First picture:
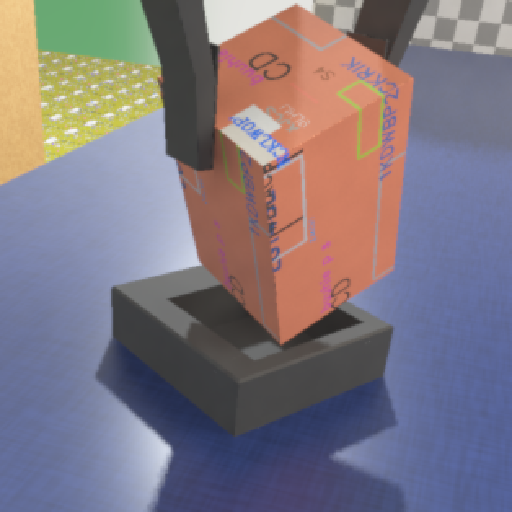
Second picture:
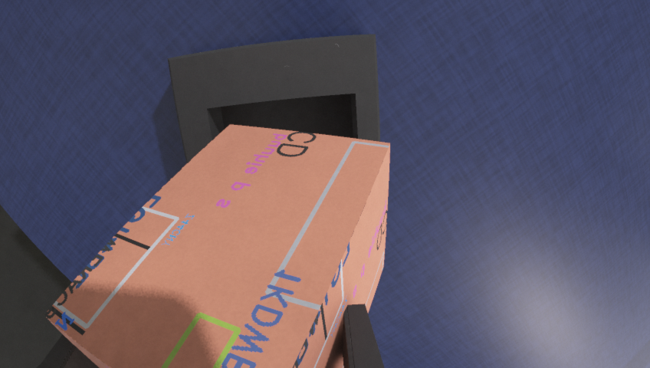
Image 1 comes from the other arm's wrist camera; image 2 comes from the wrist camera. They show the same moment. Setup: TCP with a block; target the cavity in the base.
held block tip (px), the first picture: (293, 265)
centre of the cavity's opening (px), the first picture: (264, 310)
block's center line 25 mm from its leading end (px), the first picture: (290, 216)
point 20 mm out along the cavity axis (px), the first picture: (269, 261)
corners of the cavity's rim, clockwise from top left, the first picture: (166, 298), (272, 270), (364, 322), (254, 360)
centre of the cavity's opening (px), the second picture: (287, 170)
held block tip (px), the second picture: (311, 199)
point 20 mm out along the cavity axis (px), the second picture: (283, 192)
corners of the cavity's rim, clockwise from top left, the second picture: (206, 108), (355, 93), (361, 226), (232, 236)
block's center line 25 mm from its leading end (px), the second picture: (278, 253)
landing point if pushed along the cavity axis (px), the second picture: (311, 178)
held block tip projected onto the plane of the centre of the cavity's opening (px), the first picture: (288, 309)

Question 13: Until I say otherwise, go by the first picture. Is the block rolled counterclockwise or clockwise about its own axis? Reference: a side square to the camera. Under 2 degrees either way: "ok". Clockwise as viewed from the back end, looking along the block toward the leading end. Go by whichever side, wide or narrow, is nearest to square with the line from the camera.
counterclockwise

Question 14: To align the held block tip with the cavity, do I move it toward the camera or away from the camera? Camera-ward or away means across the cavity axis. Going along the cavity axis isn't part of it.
toward

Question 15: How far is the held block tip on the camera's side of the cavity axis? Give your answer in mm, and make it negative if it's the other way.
-2.9

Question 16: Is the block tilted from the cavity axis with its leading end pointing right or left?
right

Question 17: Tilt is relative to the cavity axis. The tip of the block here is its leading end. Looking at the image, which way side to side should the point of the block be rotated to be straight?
Left

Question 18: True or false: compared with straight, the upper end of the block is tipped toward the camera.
True

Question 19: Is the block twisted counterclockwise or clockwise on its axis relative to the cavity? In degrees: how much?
clockwise, 3 degrees

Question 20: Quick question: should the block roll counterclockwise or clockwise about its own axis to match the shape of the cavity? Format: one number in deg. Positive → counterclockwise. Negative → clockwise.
3
